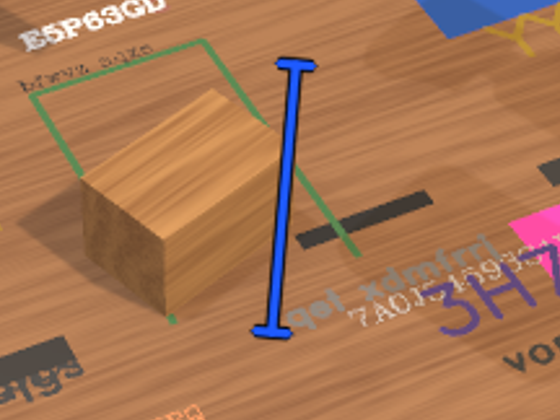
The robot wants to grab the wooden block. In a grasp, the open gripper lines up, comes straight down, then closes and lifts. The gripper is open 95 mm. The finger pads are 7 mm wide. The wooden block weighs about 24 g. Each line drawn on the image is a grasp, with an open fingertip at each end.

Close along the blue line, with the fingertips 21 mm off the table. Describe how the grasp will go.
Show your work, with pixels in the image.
Open fingertips: (271, 332) and (296, 64)
Way in: clear.
The fingers overlap it by 8 mm from their tips.
They only catch its edge, so the first finger pushes it aside.
Answer: A finger catches its edge, and pushes it aside.
